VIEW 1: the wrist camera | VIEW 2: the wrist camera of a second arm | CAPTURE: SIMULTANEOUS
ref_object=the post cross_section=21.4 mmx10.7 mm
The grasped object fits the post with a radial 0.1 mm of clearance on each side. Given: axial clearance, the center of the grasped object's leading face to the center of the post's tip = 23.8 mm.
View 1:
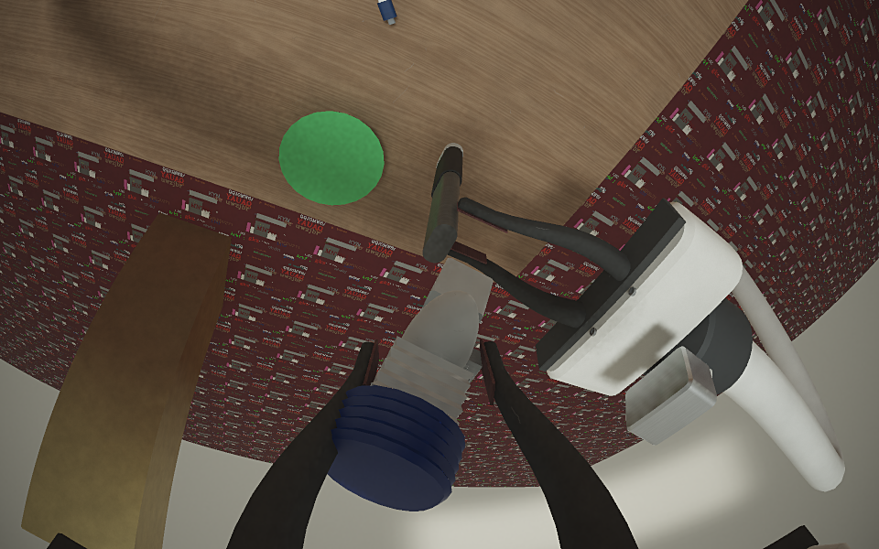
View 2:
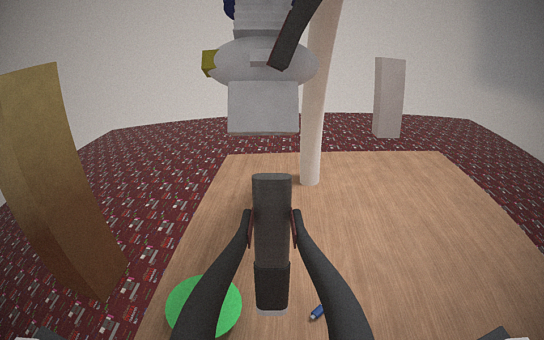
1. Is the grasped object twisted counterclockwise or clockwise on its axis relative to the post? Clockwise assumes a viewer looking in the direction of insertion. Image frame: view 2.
counterclockwise

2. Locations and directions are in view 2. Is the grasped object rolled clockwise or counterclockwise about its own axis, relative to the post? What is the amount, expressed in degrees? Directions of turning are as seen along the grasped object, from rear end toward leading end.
4° counterclockwise

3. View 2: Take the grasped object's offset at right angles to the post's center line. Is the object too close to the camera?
Yes.

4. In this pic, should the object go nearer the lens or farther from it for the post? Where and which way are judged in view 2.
Farther

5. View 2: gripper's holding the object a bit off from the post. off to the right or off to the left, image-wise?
to the left

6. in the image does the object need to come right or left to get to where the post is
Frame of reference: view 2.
right

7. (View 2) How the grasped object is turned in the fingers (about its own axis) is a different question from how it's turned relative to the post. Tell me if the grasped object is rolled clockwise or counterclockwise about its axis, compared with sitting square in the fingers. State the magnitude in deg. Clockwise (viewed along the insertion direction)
21° clockwise

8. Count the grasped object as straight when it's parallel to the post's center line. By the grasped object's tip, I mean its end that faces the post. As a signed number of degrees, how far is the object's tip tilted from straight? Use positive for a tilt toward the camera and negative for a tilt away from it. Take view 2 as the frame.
+13°

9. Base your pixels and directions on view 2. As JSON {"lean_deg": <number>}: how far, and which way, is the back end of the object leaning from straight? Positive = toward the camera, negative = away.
{"lean_deg": -13}

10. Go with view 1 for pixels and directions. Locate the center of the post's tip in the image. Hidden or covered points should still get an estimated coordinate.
(439, 244)

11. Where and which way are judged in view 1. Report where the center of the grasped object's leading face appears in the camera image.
(456, 295)

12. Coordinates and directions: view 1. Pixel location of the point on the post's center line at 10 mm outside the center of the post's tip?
(437, 257)

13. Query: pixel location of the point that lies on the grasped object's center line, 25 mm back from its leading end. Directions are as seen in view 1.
(439, 336)

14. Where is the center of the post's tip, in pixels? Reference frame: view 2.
(271, 176)

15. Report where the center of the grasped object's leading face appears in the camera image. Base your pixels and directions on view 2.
(262, 134)

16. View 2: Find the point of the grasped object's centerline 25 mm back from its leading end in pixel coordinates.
(262, 81)

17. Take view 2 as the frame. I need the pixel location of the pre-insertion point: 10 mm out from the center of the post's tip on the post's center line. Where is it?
(271, 157)

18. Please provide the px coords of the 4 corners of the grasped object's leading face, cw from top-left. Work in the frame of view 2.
(226, 132), (299, 132), (292, 135), (231, 135)

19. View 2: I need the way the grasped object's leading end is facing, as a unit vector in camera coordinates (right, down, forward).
[0.01, 1.00, 0.08]

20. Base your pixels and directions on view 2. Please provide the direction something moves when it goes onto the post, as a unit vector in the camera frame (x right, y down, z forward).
[0.00, 0.96, 0.30]

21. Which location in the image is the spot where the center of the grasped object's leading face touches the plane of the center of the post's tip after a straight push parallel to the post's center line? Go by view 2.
(263, 183)

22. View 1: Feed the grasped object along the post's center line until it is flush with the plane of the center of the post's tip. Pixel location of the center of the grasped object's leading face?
(457, 260)
